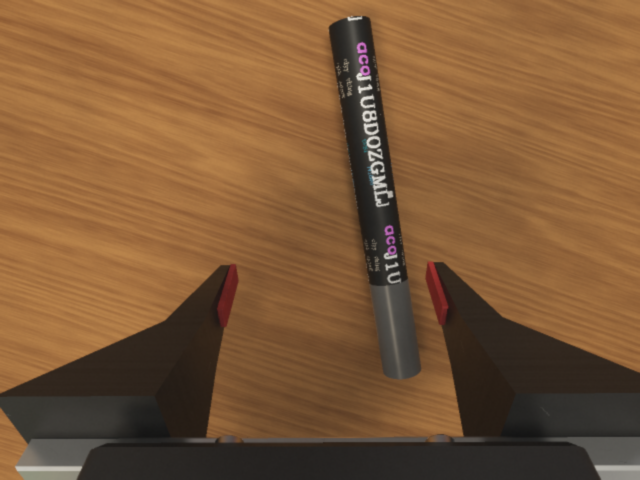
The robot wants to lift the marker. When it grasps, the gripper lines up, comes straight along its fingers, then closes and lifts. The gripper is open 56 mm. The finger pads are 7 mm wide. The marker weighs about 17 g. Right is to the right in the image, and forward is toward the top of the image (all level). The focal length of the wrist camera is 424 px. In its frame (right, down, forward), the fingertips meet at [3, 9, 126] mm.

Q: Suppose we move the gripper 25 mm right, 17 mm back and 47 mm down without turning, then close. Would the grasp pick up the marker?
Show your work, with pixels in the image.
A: Open fingertips: [322, 284] and [458, 282]
Their height above the table: 8 mm
Way in: clear.
The fingers overlap it by 10 mm from their tips.
Width at the pads: 16 mm
Once gripped, the pads press on it about 5° from head-on.
Weight: about 17 g
Center of mass: [377, 209]
The pads can hold that.
Answer: Yes.

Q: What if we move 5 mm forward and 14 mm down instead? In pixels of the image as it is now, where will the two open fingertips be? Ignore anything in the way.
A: [246, 245] and [417, 243]

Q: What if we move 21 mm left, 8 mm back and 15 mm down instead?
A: [185, 283] and [351, 280]
